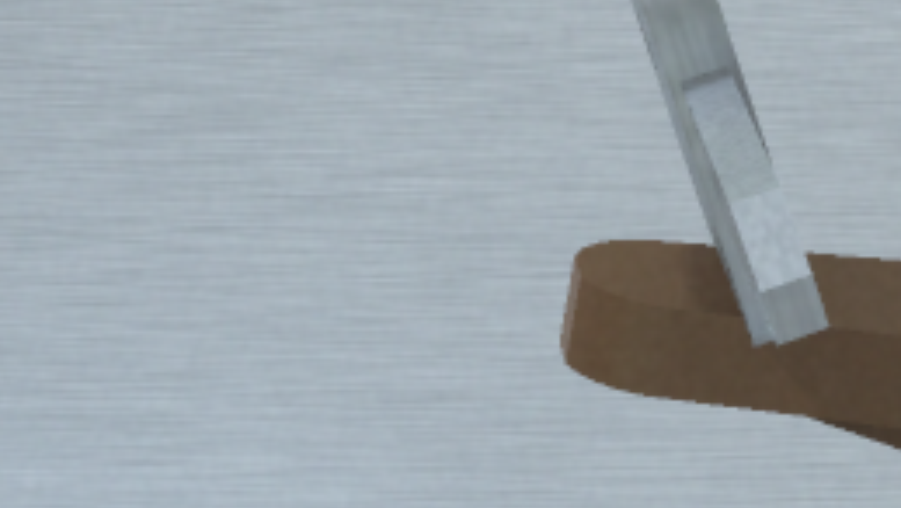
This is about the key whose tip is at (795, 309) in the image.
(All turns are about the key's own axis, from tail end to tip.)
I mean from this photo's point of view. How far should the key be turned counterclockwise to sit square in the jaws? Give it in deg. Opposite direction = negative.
-27
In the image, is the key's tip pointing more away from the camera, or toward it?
toward
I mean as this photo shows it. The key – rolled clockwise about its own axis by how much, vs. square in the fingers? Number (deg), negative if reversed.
-27
